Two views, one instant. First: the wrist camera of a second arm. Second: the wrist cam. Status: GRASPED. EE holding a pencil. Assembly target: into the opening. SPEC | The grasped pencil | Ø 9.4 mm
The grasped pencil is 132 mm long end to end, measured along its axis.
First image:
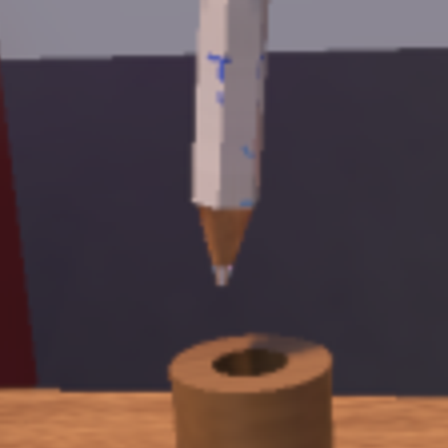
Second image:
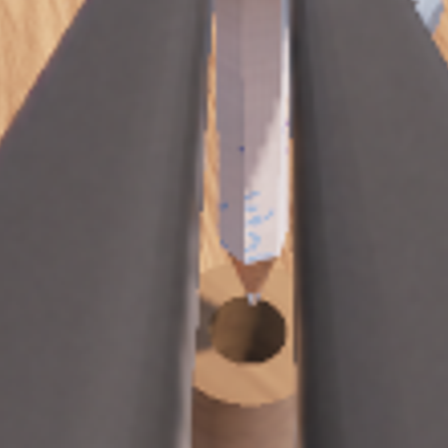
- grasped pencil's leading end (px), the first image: (221, 284)
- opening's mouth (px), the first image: (250, 362)
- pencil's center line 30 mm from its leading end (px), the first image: (231, 63)
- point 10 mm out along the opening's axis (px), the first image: (246, 295)
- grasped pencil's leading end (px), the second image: (253, 301)
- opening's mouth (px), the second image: (247, 330)
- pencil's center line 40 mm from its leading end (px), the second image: (252, 70)
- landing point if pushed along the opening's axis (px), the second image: (249, 353)
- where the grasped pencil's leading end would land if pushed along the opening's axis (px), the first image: (226, 360)
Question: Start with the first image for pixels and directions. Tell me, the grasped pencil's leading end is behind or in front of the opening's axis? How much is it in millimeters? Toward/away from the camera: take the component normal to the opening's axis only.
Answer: behind, 1.6 mm
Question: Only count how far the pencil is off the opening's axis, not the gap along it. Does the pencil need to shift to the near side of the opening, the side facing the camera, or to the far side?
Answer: near
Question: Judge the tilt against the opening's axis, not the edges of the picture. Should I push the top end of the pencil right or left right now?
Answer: Left
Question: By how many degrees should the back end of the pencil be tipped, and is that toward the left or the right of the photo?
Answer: 6°, toward the left.
